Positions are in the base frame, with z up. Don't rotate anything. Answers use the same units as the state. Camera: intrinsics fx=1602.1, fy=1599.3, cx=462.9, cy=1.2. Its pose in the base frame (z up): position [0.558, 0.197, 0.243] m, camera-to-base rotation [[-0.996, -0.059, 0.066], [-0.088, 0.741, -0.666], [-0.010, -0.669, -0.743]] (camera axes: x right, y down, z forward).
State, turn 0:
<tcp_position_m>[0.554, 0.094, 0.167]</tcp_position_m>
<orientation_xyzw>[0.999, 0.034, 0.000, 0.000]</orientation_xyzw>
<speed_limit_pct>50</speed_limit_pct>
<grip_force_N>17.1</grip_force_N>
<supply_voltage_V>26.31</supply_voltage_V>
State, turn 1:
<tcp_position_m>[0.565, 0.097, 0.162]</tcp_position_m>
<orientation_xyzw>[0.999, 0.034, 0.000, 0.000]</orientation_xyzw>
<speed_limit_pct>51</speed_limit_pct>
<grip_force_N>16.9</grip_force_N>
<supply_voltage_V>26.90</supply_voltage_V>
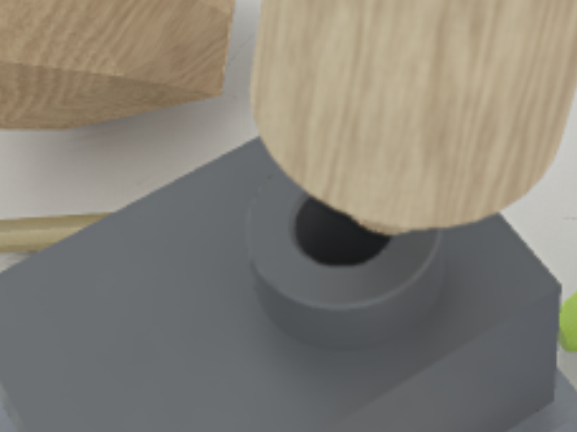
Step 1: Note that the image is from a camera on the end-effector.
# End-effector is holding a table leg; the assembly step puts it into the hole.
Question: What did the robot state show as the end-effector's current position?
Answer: [0.565, 0.097, 0.162]

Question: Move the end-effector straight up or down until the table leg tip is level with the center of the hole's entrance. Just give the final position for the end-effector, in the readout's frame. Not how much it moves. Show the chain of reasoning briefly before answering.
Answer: Now at [0.565, 0.097, 0.162]
Move by [0.000, 0.000, -0.006]
x: 0.565 + 0.000 = 0.565
y: 0.097 + 0.000 = 0.097
z: 0.162 - 0.006 = 0.156
Answer: [0.565, 0.097, 0.156]

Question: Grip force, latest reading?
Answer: 16.9 N
